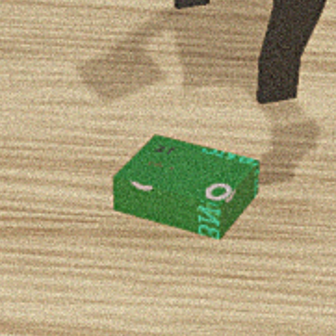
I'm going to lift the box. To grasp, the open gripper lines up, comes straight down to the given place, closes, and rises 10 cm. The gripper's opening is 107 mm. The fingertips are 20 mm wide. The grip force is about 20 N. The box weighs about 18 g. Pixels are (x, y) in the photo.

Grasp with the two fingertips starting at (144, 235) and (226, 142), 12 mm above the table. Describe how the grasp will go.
It's held firmly, and lifts cleanly.
